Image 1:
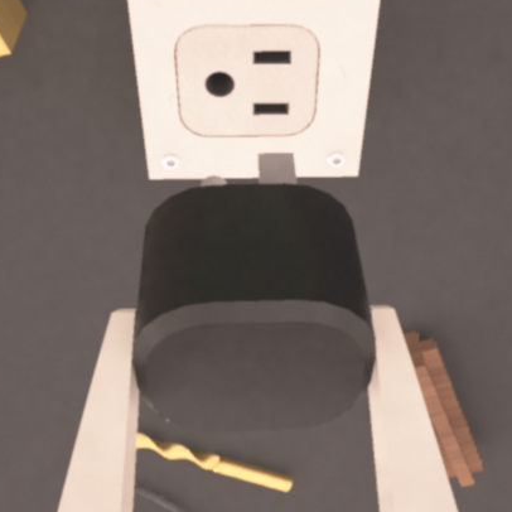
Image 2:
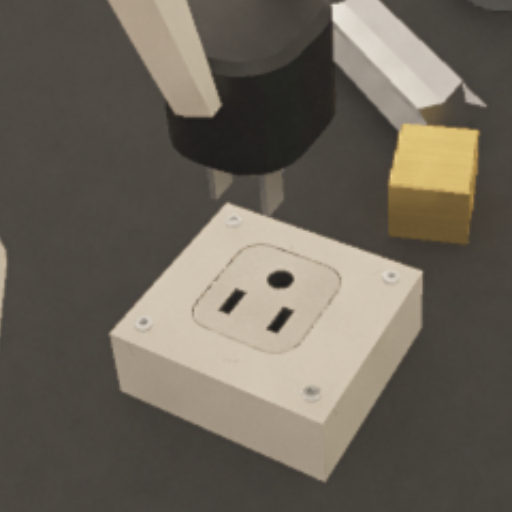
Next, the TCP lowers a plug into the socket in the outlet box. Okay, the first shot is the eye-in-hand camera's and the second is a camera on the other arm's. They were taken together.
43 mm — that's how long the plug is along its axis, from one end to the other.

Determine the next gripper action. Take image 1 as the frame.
Move the plug 1 mm to the right. Then push it straight in.
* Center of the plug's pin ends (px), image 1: [246, 183]
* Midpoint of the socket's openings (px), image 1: [247, 84]
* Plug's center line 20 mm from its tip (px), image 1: [249, 261]
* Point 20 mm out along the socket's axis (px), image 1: [249, 140]
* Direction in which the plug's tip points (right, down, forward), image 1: [-0.03, -0.69, 0.72]
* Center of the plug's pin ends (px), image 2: [259, 185]
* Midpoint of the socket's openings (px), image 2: [267, 295]
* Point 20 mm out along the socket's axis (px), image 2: [262, 231]
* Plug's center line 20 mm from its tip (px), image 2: [253, 111]
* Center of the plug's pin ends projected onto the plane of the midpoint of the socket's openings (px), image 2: [268, 293]
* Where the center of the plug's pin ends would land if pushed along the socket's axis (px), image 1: [243, 85]
